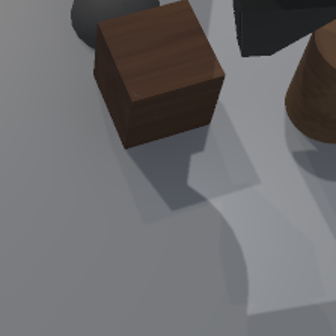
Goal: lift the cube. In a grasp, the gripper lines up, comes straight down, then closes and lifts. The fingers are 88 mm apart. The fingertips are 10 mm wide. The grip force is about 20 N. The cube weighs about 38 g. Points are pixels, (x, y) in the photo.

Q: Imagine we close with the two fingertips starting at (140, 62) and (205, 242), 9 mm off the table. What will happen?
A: A finger hits the cube on the way in.
